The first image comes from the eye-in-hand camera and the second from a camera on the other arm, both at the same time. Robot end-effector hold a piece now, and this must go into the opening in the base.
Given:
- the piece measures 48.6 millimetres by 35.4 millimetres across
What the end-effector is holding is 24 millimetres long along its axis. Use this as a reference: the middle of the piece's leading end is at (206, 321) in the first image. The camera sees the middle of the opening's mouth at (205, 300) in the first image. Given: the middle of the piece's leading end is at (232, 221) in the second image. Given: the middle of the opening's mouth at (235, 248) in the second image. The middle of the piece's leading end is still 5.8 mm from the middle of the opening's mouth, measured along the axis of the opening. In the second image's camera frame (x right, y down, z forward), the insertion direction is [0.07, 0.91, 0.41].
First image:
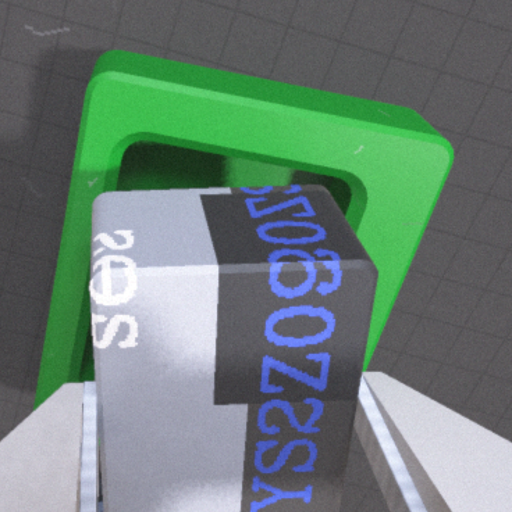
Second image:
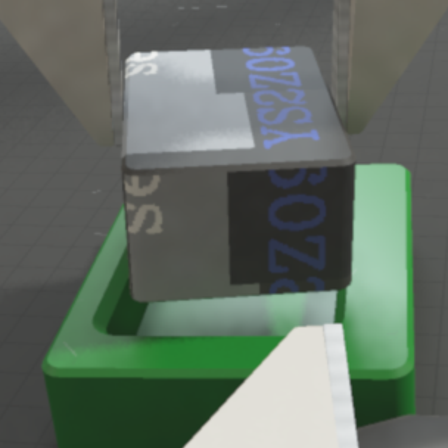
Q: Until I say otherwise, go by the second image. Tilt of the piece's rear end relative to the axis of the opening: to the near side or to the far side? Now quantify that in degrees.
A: near side, 2°
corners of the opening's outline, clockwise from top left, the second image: (162, 187), (346, 184), (331, 328), (99, 328)
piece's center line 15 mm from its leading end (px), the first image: (219, 379)
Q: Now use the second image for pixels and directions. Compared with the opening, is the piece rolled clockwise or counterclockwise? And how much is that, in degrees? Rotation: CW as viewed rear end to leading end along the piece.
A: counterclockwise, 12°
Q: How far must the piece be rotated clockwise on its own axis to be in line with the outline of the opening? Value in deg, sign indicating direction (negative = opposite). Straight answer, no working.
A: 12
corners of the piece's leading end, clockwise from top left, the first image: (97, 194), (324, 186), (297, 425), (109, 432)
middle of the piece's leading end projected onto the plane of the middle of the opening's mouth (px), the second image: (235, 250)
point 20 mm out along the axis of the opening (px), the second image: (225, 148)
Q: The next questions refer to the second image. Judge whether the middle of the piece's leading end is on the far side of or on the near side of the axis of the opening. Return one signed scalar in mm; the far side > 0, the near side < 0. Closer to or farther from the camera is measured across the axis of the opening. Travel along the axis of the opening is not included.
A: -0.5
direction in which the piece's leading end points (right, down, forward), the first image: [-0.03, -0.50, 0.87]
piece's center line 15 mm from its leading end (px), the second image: (230, 146)
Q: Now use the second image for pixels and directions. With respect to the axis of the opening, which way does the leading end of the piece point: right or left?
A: left
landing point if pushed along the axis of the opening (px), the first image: (205, 303)
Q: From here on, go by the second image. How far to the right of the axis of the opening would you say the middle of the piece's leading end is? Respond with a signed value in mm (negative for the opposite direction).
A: -0.1
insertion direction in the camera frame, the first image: [0.04, -0.46, 0.89]
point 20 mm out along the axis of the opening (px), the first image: (213, 370)
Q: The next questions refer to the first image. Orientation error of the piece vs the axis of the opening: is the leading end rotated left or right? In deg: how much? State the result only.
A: left, 4°
